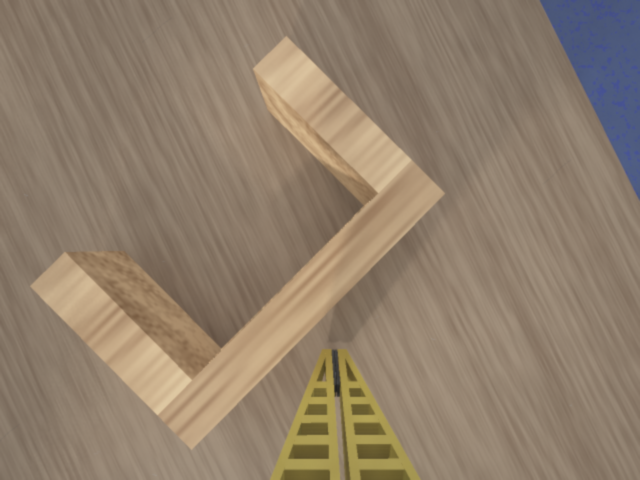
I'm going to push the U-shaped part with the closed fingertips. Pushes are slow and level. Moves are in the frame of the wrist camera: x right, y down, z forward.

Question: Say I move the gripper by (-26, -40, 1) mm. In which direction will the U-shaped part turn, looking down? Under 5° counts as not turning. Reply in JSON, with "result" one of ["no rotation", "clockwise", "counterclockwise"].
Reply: {"result": "no rotation"}
